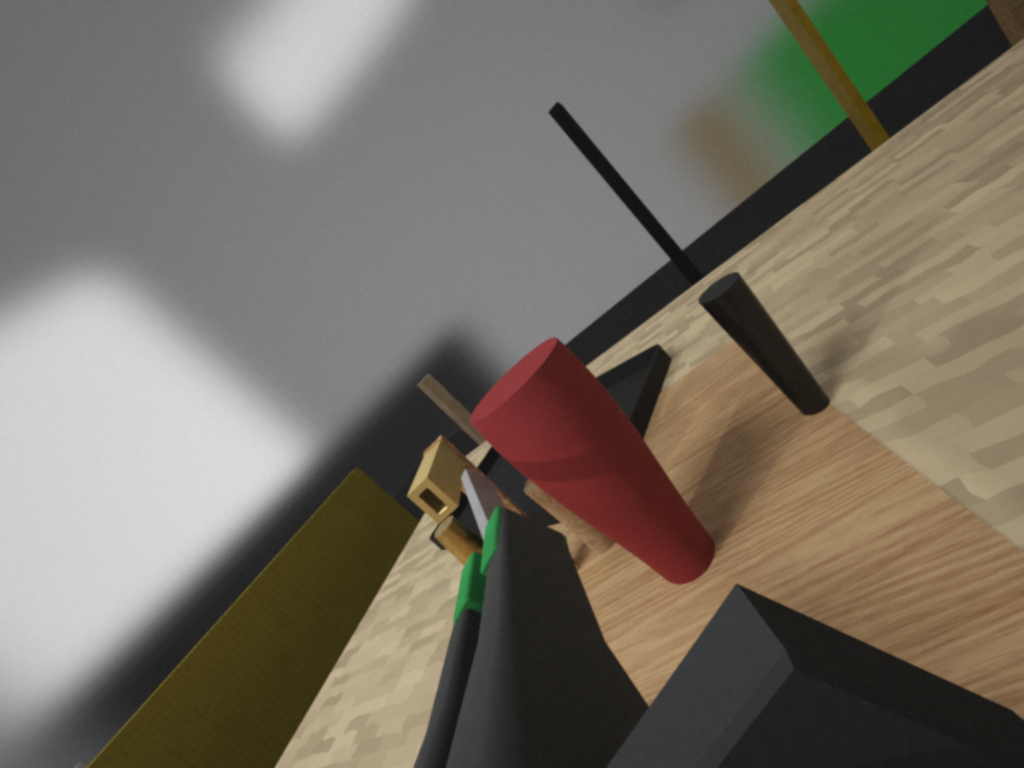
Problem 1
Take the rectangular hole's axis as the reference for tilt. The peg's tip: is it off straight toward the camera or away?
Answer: Away, by 8°.
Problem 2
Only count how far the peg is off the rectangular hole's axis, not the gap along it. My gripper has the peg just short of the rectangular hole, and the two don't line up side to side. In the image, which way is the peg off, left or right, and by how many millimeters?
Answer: Right, 16 mm
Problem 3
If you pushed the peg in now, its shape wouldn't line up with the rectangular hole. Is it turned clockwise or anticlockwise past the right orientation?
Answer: It's turned anticlockwise past it.
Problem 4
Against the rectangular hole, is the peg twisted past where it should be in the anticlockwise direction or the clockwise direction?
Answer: anticlockwise
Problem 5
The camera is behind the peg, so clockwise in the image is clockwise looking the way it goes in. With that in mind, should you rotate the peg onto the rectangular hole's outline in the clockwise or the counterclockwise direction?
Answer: Rotate it in the clockwise direction.
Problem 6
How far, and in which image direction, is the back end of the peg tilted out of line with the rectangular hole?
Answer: 9° to the right
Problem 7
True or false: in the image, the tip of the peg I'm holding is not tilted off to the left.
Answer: False
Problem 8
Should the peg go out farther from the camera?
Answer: Yes
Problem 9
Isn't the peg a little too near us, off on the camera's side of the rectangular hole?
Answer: Yes
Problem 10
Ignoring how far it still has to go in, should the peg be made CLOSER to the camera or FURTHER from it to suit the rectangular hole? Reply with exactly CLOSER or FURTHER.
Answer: FURTHER
